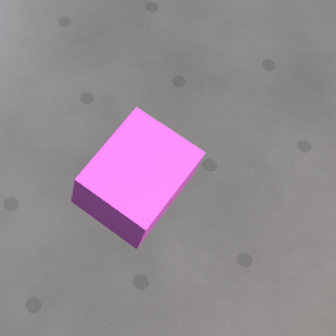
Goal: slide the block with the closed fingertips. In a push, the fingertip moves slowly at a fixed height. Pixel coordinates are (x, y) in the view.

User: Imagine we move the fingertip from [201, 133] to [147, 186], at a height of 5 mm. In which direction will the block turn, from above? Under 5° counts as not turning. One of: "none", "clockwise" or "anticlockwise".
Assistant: clockwise
